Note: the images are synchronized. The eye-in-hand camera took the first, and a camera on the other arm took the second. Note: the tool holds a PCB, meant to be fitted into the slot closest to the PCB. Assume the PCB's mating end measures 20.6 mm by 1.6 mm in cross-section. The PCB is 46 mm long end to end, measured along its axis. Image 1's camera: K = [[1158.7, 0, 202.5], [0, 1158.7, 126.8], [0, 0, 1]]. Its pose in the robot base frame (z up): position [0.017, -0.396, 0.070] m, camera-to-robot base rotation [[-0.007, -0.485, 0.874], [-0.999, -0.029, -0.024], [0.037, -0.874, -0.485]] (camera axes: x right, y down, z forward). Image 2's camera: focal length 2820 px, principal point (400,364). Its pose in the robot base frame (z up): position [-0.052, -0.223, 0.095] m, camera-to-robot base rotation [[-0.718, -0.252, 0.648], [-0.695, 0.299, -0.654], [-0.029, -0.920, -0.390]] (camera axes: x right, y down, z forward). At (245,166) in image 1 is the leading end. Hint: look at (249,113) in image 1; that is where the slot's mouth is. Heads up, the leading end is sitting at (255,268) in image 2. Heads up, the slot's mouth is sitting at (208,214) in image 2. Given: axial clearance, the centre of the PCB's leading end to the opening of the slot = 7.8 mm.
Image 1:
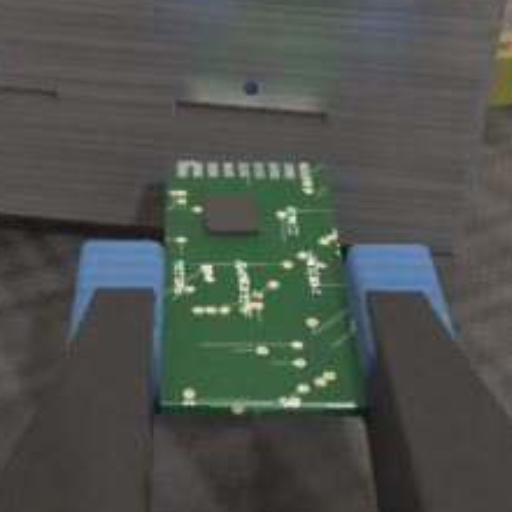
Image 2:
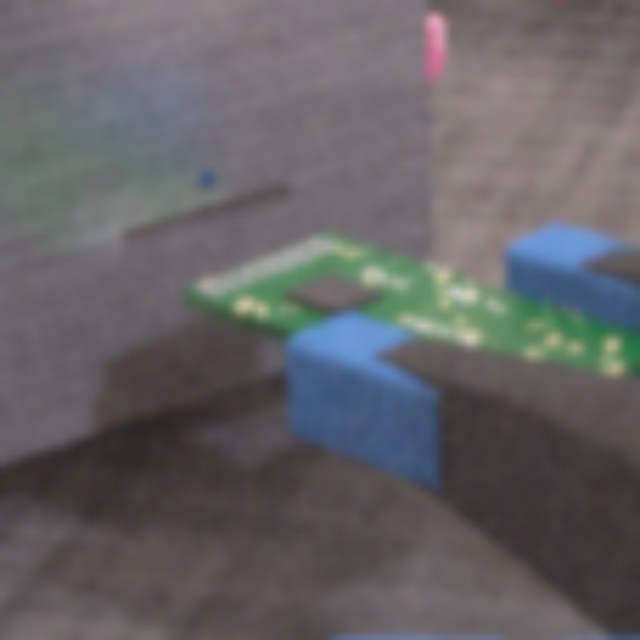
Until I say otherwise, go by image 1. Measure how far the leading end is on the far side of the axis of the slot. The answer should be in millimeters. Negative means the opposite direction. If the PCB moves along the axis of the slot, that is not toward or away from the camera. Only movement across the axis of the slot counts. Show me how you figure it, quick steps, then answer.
Image 1: leading end at (245,166), slot at (249,113)
Image 2: leading end at (255,268), slot at (208,214)
Let g be the gap along the axis, d the offset away from image 1's camera, and s the offset to the right in image 1
s ≈ 0.4 mm
In image 1 it looks 7.1 mm out along the axis: 0.47 g + 0.88 d = 7.1
In image 2 it looks 3.2 mm across the axis (down is positive): 0.88 d - 0.47 s = 3.2
Solving: g = 7.9 mm, d = 3.9 mm
=> 3.9
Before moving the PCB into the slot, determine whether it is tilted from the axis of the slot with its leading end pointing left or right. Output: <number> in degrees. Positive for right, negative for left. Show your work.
Leading end at (245,166)
30 mm back along its center line: (256,307)
If it were straight, that would be at (225,304)
The difference has a component of 30.8 px right
At about 9.04 px/mm, that's 30.8 / 9.04 = 3.4 mm
Its rear end leans asin(3.4 / 30) = 7° that way, so its leading end points left
=> -7
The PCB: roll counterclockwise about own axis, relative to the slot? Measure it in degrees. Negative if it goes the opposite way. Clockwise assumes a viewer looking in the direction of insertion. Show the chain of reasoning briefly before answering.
Across its leading end, its midline runs from (167,165) to (322,167)
Matched to the slot, that would run from (167,164) to (322,168)
So it's rolled about 1° counterclockwise
=> 1
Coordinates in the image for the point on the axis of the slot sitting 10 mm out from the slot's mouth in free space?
(244,149)
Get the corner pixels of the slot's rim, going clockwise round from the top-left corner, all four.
(173,99), (327,112), (326,126), (173,114)
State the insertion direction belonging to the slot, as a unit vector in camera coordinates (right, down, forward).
[0.10, -0.48, 0.87]
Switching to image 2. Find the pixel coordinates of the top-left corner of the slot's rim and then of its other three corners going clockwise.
(123,229), (288,181), (289,201), (124,249)
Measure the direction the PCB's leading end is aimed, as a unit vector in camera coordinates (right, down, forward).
[-0.72, -0.26, 0.64]
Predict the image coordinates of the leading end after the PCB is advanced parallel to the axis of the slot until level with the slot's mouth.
(211,249)
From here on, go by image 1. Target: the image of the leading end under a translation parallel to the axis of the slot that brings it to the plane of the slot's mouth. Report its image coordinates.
(249,138)
